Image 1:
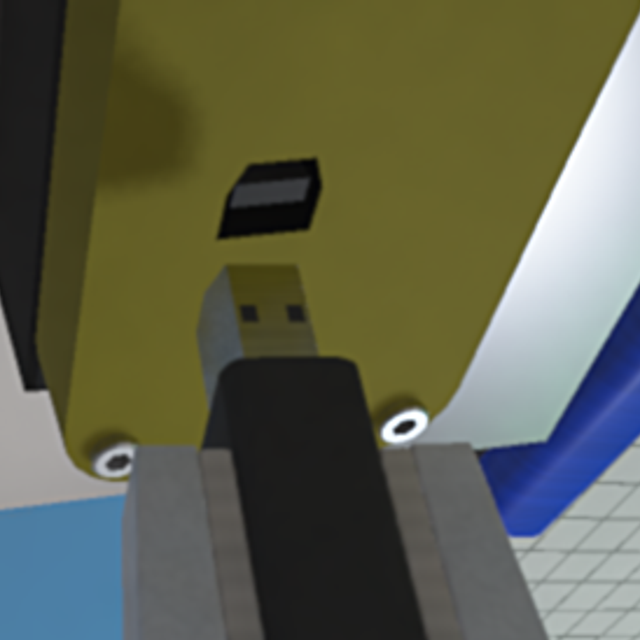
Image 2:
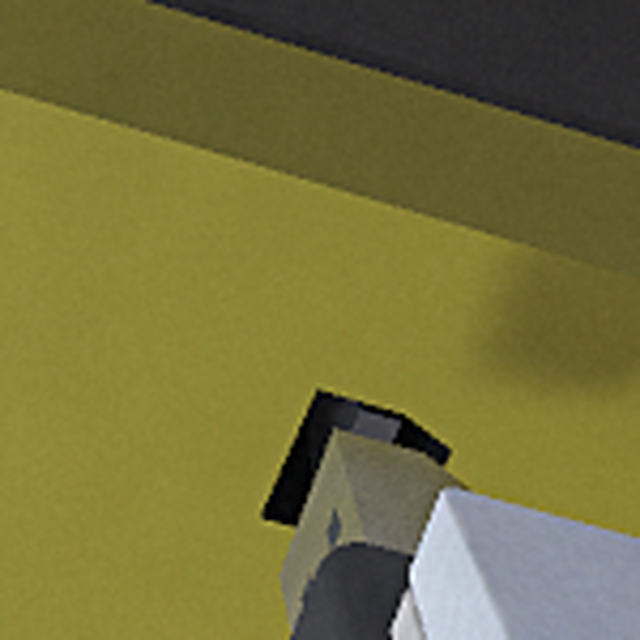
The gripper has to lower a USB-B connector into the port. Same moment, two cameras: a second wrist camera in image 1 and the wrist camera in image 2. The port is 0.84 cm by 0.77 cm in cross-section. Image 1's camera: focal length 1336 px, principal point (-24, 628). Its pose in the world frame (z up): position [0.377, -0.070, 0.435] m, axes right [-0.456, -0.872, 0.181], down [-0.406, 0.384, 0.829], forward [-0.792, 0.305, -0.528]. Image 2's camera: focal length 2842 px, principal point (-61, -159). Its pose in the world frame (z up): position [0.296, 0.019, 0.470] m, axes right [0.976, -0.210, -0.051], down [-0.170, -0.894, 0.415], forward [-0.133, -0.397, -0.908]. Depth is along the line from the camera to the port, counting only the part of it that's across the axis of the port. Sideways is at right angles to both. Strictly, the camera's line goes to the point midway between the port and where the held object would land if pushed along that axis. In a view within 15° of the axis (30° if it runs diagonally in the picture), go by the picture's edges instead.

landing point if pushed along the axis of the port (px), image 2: (362, 400)
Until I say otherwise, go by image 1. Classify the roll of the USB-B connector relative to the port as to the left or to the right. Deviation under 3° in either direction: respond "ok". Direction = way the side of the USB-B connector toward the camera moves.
ok
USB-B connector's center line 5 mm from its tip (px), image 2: (395, 576)
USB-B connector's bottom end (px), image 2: (379, 519)
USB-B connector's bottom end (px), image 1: (252, 297)
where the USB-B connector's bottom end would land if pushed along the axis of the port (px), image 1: (219, 218)
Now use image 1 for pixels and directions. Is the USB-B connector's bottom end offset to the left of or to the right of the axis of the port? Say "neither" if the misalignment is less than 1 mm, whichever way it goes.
left
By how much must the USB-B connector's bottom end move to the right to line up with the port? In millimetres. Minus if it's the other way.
4.5
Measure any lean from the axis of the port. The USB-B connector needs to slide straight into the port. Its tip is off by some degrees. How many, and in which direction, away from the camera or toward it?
5 degrees, away from the camera.
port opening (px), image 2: (359, 474)
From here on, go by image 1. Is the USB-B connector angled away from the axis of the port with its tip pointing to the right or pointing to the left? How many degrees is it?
7° right
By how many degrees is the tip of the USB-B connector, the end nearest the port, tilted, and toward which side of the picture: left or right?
7° to the right
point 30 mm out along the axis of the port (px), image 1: (398, 475)
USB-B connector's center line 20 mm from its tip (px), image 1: (291, 491)
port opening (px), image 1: (272, 199)
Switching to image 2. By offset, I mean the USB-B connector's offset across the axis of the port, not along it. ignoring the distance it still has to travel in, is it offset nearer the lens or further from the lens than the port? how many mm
nearer the lens, 4.5 mm
